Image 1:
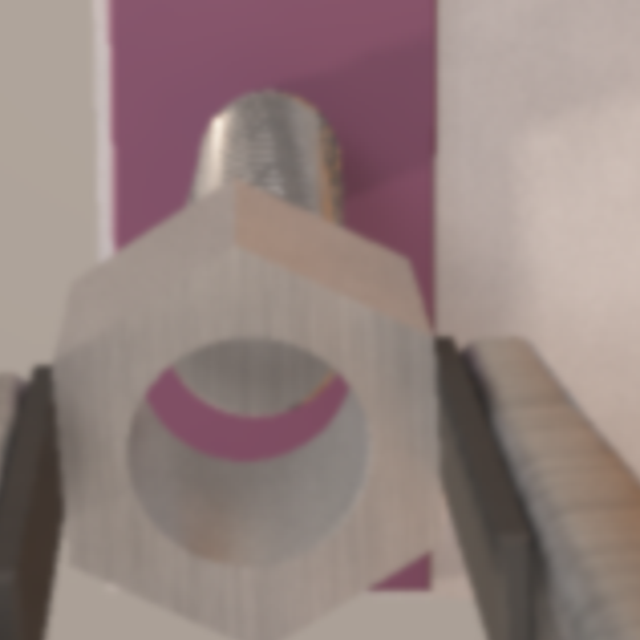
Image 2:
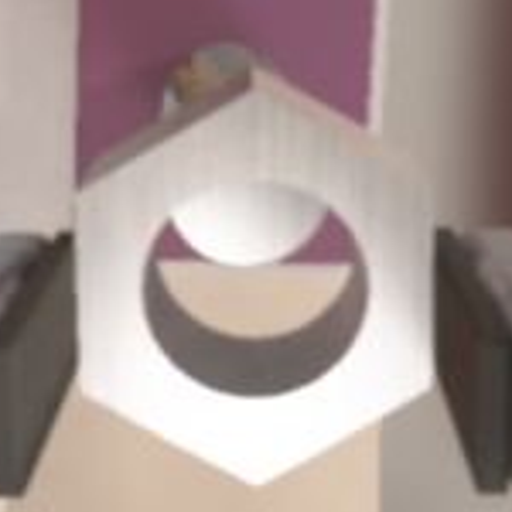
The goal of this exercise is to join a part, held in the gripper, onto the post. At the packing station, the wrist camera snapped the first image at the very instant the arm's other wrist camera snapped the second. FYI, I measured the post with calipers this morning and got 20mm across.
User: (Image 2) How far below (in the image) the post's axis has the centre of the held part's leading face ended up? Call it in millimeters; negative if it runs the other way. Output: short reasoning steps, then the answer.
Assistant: Leading end at [255, 241], post at [247, 187]
Gap along the axis ≈ 12.3 mm
Pushed straight on, it lands at [248, 212]
Its miss has a component of 25.2 px toward the bottom of the picture
Scale that way ≈ 8.58 px/mm
Offset = 25.2 / 8.58 = 2.9 mm
Answer: 2.9
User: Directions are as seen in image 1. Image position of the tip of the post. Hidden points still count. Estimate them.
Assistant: [253, 332]
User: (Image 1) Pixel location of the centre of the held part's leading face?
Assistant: [246, 360]
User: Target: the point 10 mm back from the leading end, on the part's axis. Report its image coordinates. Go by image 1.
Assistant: [248, 412]
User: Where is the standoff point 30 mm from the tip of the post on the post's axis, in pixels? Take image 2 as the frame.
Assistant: [267, 263]
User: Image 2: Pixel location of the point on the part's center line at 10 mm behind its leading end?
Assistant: [255, 269]
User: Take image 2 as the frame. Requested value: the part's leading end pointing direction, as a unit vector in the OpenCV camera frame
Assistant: [-0.02, -0.17, 0.98]
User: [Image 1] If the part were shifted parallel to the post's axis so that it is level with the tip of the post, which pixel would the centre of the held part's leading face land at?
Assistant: [251, 306]
